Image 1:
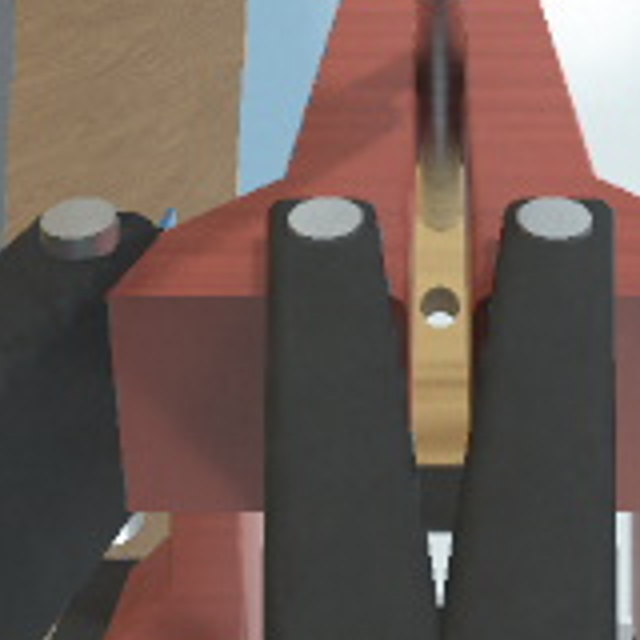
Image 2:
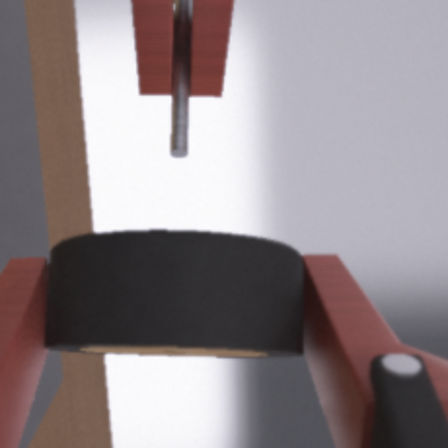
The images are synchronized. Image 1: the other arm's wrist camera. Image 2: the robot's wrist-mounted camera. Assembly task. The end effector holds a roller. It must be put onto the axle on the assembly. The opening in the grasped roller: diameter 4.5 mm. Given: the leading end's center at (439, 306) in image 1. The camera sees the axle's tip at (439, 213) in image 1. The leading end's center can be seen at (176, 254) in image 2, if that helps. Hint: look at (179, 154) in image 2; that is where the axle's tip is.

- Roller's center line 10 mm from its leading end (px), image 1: (439, 320)
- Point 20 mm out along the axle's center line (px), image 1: (439, 281)
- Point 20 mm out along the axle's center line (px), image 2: (176, 247)
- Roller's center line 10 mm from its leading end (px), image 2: (175, 307)
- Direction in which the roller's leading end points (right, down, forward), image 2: [0.03, -0.98, 0.21]
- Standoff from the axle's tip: 22.2 mm
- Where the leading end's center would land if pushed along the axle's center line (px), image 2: (179, 149)
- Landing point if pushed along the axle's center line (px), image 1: (439, 233)

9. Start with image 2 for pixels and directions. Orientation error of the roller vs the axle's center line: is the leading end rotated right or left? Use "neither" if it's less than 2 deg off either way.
neither

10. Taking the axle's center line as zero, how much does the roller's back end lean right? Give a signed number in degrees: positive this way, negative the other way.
0

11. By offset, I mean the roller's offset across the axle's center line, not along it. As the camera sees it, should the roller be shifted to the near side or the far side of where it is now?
the far side

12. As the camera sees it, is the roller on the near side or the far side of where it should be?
the near side

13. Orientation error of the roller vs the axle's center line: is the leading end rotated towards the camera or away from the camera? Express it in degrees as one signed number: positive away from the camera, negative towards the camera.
-9
